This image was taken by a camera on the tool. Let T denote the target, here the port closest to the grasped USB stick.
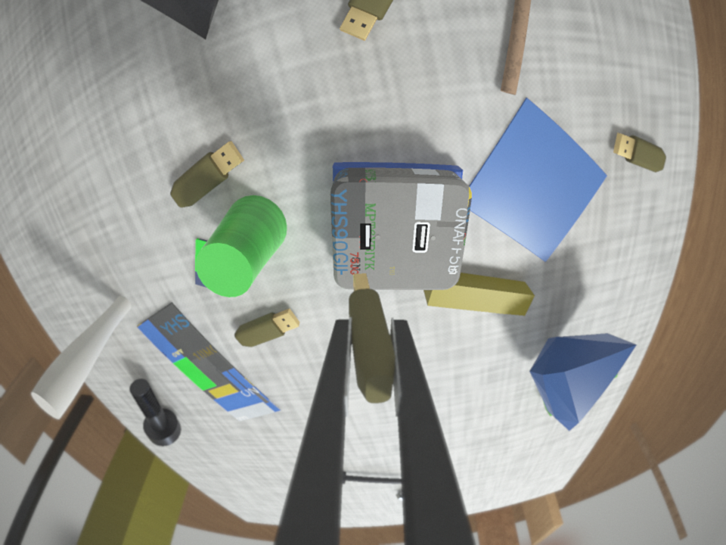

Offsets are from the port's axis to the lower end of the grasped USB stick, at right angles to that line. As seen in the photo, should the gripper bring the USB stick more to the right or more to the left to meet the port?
It should bring it more to the right.

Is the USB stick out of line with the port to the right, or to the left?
left

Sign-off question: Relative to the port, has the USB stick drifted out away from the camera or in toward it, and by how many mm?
Out away from the camera, 5.5 mm

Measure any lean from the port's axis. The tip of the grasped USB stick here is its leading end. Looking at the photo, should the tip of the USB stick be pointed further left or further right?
It should be pointed further right.

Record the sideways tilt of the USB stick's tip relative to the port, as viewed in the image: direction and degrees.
Left, 7°

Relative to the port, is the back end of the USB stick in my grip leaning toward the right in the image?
Yes
